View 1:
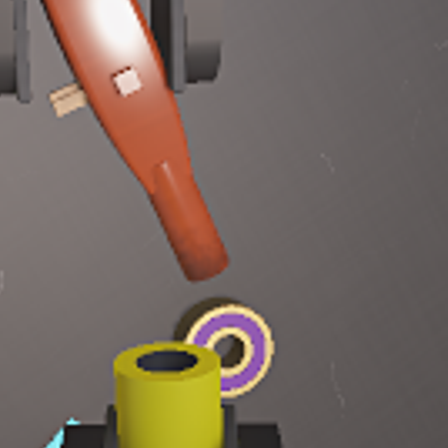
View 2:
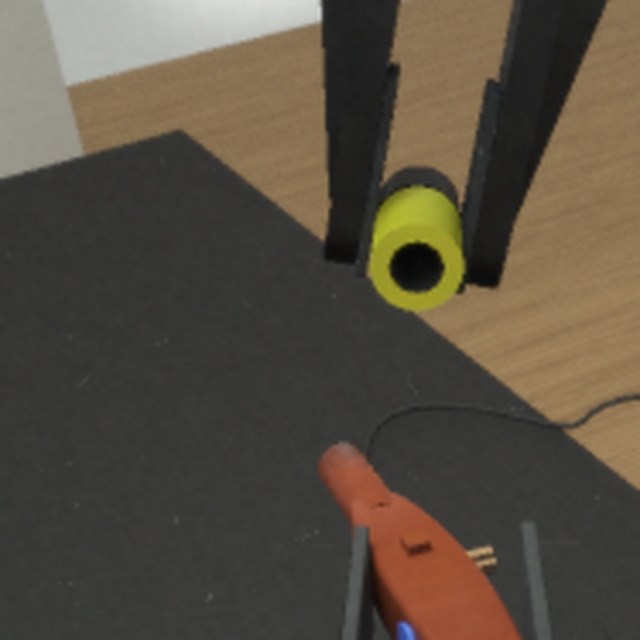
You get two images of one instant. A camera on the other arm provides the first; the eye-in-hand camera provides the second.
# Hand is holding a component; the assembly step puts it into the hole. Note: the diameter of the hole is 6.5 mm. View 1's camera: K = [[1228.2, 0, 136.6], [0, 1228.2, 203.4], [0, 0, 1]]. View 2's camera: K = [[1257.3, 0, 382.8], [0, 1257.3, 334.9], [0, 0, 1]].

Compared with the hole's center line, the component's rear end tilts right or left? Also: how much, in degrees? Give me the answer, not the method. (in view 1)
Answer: left, 21.0 degrees
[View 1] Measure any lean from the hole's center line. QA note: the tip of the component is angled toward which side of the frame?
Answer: Right
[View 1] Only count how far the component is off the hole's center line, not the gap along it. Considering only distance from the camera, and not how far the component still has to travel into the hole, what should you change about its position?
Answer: Move it closer to the camera
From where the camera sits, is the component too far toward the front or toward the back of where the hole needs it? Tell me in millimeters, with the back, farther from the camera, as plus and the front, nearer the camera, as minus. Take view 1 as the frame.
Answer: +27.2 mm
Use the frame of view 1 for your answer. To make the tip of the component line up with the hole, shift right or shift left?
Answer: left
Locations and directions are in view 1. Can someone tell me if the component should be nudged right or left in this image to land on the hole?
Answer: It should be nudged left.
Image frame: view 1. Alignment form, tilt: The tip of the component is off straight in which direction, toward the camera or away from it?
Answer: The tip is off straight by 6.0° away from the camera.
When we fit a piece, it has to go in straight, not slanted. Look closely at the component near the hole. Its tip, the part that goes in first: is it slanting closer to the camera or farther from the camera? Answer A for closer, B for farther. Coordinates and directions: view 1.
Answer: B
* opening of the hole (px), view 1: x=167, y=361
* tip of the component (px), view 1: x=208, y=269
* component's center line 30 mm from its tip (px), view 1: x=109, y=51
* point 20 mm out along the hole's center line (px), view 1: x=160, y=171
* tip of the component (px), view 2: x=340, y=464
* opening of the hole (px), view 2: x=416, y=267
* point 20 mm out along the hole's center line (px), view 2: x=414, y=339
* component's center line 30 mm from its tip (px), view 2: x=428, y=592
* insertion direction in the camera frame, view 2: [0.04, -0.42, 0.91]
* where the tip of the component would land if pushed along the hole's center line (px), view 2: x=341, y=459
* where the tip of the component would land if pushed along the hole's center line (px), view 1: x=208, y=279
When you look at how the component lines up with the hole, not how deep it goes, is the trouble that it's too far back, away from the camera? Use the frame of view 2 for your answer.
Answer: Yes
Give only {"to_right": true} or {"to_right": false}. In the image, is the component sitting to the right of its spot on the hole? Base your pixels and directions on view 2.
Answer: {"to_right": false}
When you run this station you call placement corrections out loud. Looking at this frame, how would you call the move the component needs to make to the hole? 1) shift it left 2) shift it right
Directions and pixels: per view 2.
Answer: 2
